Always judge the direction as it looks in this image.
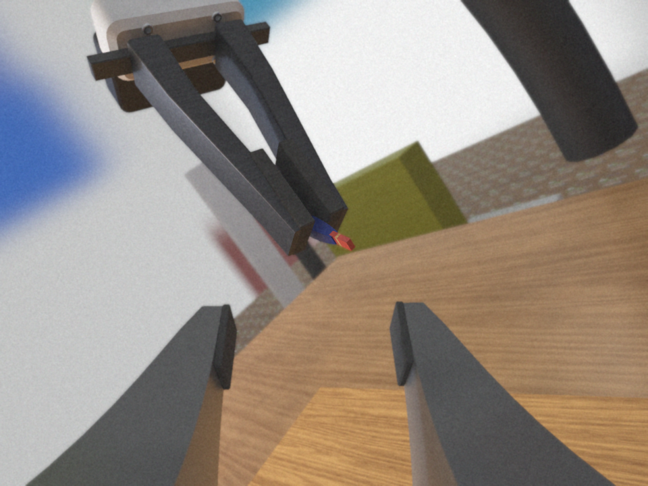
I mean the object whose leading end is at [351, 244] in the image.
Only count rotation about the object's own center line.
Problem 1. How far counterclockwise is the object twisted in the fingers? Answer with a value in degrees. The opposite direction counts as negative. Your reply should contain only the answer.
21.0
